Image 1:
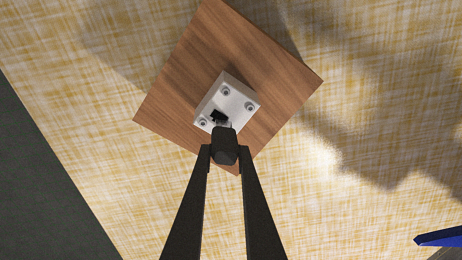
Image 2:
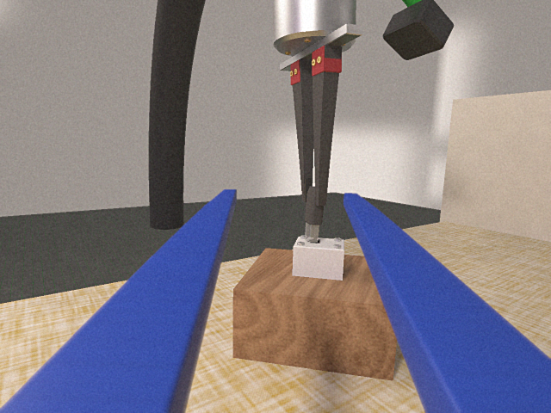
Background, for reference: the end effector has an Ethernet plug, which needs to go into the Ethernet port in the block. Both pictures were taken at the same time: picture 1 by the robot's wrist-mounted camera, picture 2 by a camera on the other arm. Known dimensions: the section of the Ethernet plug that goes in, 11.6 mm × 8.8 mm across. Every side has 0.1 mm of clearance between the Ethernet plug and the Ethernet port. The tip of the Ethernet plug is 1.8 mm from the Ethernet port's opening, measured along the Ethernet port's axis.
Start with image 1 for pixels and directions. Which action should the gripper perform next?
Swing the Ethernet plug's tail end 2 degrees away from the camera, pivoting on its leading end. Roll it 24 degrees clockwise, as seen from its tail end. Move the Ethernet plug 3 mm left and 5 mm toward the camera. Then push it straight in.
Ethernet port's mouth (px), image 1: [218, 116]
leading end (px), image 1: [222, 124]
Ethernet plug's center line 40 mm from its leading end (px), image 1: [225, 154]
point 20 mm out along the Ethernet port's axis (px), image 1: [218, 130]
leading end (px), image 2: [311, 240]
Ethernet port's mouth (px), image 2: [315, 241]
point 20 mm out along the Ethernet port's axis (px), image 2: [316, 217]
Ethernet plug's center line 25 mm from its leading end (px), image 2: [314, 210]
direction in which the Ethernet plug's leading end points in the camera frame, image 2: [-0.07, 0.98, 0.18]
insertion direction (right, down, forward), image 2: [-0.03, 0.99, 0.17]
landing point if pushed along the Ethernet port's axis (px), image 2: [311, 242]
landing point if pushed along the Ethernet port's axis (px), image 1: [222, 123]
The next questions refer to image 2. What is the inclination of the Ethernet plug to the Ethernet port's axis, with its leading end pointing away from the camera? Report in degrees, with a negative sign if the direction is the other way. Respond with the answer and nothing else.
0
